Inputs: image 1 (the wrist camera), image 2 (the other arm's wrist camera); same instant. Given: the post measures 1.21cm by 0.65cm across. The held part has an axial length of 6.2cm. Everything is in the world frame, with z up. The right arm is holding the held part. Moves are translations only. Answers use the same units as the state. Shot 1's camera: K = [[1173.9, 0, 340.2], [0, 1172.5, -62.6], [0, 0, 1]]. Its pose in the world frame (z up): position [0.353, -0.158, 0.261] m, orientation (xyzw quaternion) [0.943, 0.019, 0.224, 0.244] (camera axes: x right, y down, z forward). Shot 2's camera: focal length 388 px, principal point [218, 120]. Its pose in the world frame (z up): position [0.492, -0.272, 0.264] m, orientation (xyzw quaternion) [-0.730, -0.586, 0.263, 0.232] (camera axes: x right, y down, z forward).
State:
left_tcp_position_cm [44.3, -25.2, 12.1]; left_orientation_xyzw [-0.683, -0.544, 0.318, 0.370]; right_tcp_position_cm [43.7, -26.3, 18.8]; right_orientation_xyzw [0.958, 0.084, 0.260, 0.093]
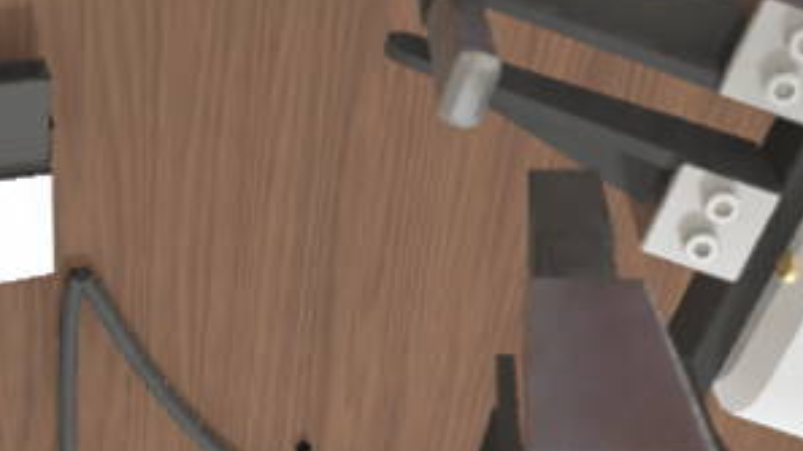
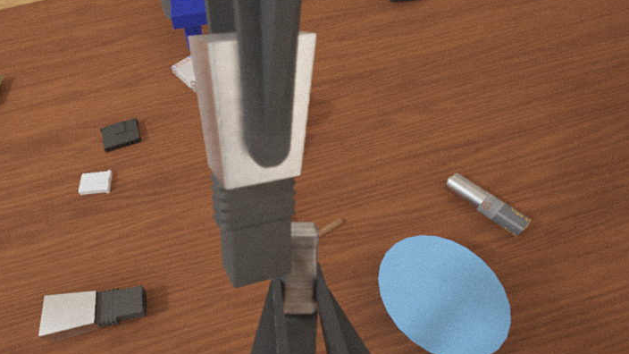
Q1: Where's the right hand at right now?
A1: [43.7, -26.3, 18.8]

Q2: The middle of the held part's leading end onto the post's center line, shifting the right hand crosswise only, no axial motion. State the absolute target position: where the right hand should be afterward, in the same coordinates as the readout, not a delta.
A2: [42.3, -24.6, 17.8]
